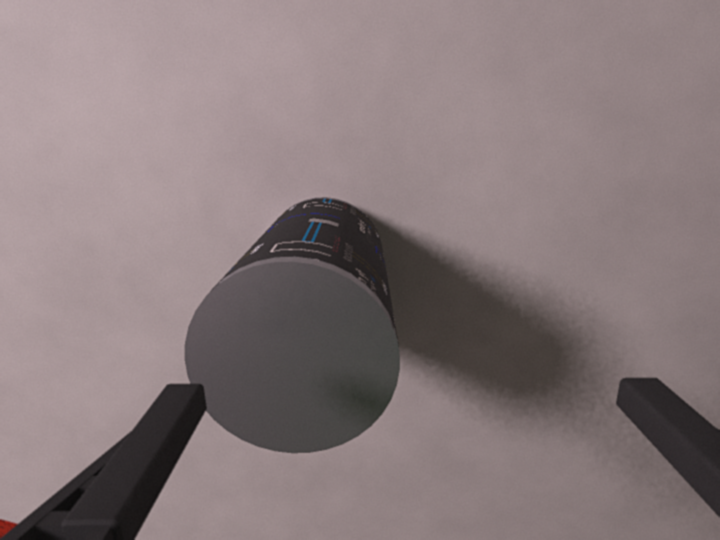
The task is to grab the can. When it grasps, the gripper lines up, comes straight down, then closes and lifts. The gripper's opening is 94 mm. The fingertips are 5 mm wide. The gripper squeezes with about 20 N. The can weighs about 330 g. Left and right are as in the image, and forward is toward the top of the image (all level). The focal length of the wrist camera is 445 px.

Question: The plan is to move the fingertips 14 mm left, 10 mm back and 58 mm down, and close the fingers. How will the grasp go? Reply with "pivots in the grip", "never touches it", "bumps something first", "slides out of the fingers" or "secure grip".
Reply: bumps something first

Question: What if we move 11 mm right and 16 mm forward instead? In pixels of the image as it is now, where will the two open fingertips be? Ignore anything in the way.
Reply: (247, 333) and (679, 327)

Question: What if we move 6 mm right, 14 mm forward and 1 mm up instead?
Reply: (227, 343) and (660, 337)

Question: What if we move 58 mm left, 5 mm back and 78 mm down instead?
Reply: (127, 294) and (361, 290)

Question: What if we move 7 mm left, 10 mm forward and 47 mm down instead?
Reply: (229, 284) and (520, 279)
